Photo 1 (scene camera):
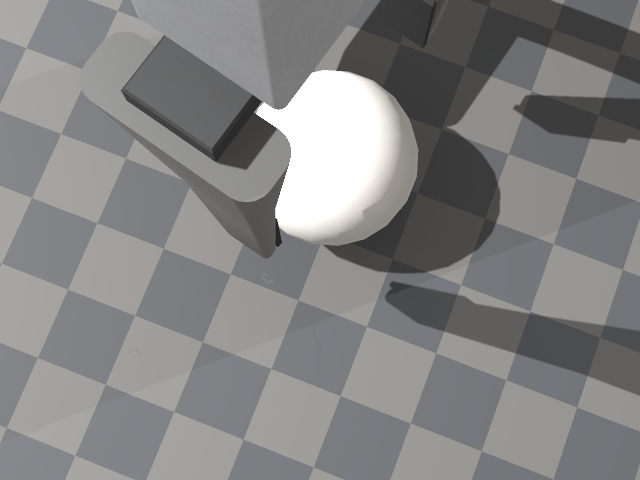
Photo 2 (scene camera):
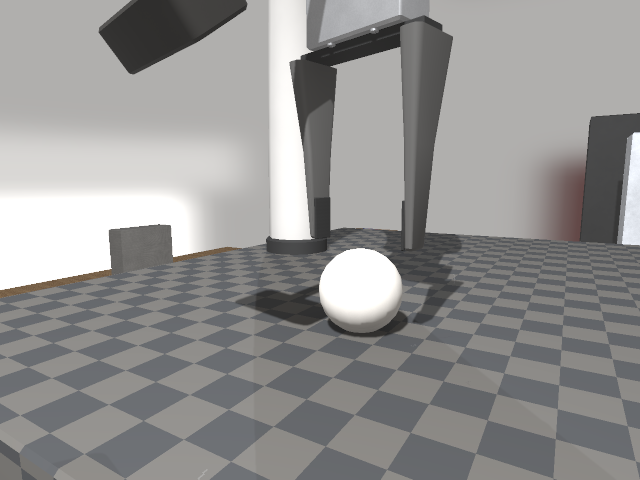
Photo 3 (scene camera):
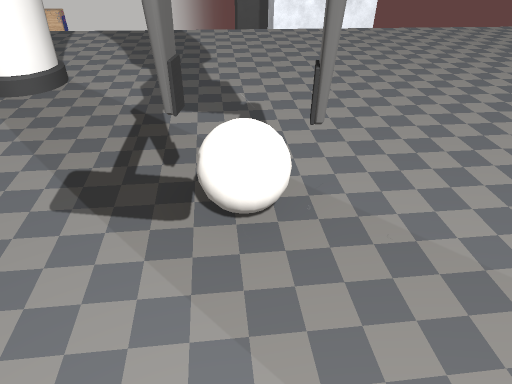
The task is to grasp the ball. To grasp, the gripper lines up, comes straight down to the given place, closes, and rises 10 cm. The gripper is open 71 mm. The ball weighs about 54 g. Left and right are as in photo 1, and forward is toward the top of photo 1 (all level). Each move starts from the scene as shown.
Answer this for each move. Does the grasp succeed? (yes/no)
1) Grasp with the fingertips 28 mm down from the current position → yes
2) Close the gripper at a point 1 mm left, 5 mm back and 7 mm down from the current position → no
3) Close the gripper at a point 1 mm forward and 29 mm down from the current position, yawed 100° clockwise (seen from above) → yes
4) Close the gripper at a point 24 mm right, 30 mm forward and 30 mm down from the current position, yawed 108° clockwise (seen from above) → no
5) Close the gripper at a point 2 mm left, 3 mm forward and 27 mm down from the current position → yes
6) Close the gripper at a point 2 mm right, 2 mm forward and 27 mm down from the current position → yes
